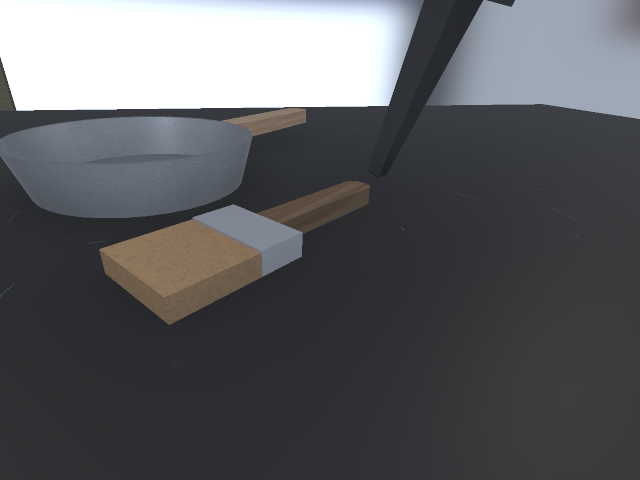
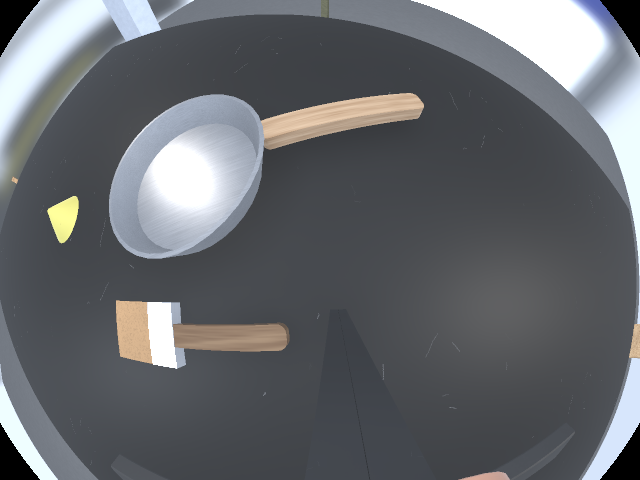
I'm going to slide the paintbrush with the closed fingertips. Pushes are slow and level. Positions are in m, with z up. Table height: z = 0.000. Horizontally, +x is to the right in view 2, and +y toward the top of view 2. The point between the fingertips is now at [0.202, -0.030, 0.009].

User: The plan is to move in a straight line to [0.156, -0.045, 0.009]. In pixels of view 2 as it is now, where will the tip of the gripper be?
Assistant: [269, 336]

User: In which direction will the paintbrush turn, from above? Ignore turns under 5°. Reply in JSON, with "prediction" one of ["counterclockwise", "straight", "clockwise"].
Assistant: {"prediction": "straight"}

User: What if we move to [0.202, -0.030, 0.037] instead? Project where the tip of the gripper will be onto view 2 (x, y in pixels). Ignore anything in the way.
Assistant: [341, 319]
